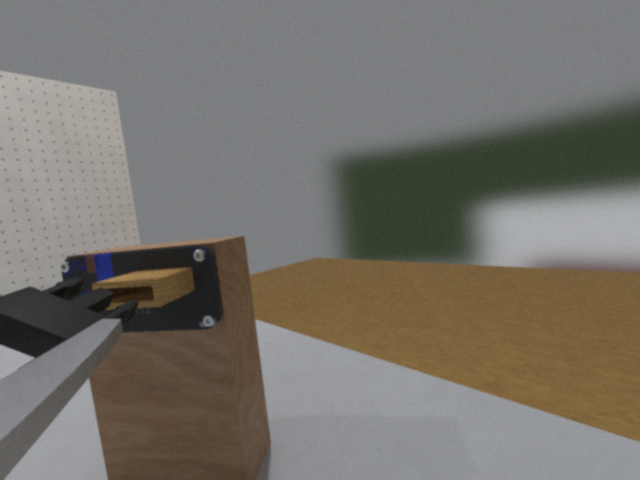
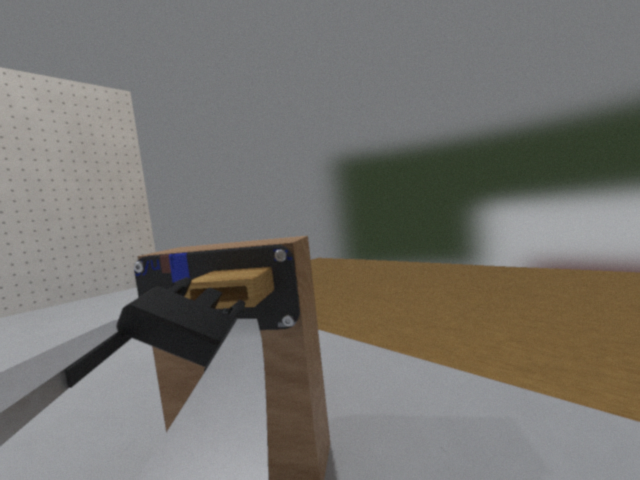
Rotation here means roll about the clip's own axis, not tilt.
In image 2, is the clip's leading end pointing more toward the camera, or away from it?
away
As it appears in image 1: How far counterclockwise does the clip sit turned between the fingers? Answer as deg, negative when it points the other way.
-25
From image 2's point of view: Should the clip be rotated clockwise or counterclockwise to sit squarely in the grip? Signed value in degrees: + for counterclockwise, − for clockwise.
25
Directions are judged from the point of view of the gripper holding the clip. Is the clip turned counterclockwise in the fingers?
no
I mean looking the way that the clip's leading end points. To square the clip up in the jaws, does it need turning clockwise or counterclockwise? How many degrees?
counterclockwise, 25°
